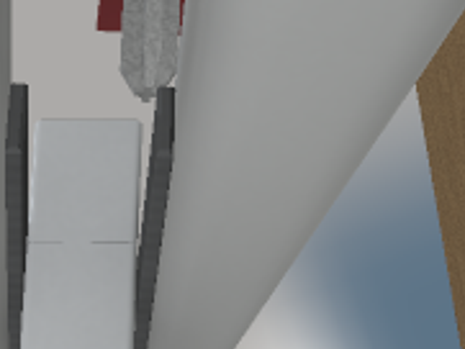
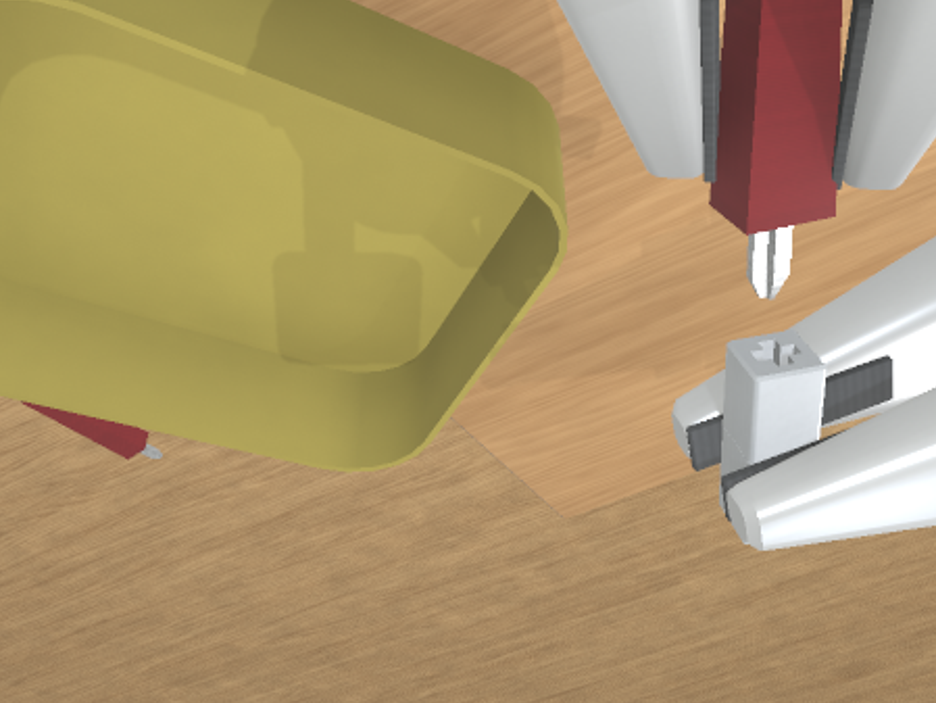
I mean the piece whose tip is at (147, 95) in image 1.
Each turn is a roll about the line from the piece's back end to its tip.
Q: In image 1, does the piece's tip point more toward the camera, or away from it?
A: toward

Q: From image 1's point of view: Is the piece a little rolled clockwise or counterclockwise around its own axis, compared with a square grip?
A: clockwise

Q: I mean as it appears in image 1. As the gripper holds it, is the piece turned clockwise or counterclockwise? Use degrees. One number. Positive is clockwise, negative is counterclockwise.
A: 31

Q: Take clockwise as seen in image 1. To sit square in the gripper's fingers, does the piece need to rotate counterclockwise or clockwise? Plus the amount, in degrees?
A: counterclockwise, 31°

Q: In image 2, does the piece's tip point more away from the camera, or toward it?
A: away

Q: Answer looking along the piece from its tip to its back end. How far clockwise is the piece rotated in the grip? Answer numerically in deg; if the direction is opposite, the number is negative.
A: 31
